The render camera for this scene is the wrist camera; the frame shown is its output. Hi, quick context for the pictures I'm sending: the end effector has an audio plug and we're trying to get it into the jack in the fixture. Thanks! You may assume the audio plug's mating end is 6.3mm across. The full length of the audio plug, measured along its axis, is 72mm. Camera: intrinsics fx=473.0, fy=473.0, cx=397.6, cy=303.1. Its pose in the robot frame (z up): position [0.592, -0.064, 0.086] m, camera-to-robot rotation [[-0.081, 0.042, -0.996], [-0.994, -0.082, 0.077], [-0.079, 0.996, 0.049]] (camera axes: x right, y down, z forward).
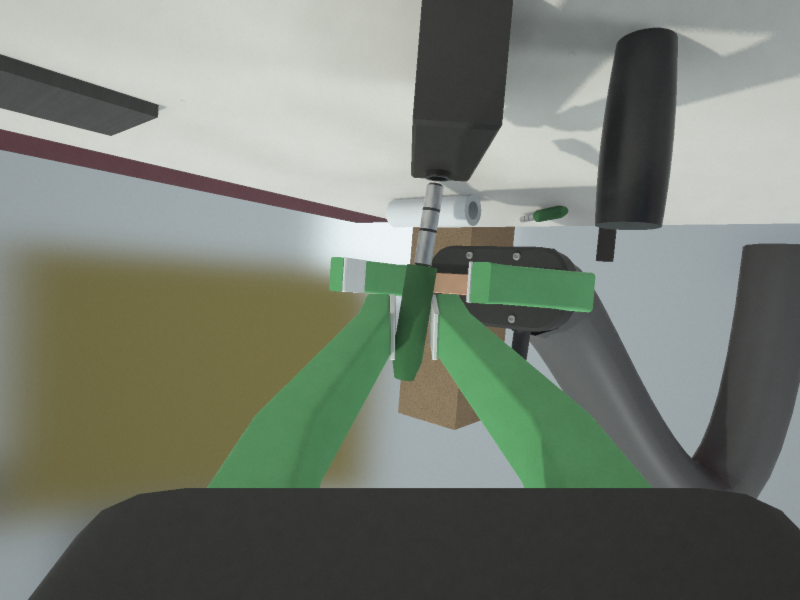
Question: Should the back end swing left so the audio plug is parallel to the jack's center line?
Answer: no

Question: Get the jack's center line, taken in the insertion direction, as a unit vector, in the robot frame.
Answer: [0.00, 0.00, -1.00]

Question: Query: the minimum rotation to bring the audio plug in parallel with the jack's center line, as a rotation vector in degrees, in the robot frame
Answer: [5, 0, 0]

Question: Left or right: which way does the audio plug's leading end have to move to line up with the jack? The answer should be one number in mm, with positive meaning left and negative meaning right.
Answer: -1

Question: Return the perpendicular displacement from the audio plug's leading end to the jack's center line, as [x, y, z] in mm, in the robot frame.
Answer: [0.5, -0.5, 0.0]

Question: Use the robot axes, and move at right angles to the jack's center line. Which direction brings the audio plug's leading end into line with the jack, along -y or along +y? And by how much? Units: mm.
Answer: -y, 1 mm

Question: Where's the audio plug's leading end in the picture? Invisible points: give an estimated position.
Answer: (435, 184)

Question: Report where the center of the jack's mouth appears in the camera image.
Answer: (437, 178)

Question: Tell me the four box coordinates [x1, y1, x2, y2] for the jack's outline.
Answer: [428, 176, 446, 180]

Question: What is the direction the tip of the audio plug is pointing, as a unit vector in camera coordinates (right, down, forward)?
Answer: [0.16, -0.99, -0.05]

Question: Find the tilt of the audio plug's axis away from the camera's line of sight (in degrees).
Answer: 78°

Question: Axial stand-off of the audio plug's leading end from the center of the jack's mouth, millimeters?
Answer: 2 mm

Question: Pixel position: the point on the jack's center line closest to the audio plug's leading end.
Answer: (437, 183)

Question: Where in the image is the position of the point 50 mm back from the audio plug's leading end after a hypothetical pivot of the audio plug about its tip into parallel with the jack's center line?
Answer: (424, 321)

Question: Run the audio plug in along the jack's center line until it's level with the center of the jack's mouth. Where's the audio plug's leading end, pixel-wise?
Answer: (436, 178)
